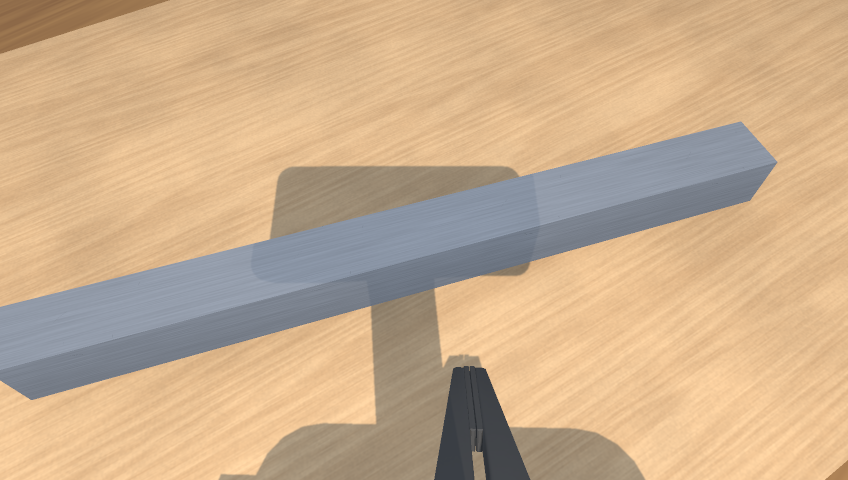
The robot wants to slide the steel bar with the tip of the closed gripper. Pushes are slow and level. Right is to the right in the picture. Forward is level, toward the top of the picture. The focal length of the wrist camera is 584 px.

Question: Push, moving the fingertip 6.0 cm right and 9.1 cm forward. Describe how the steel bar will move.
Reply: It slides, and turns counterclockwise by about 15° (seen from above).

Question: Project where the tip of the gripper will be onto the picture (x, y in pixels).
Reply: (643, 104)

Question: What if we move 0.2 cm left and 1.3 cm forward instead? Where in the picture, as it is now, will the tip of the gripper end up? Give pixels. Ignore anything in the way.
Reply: (458, 323)
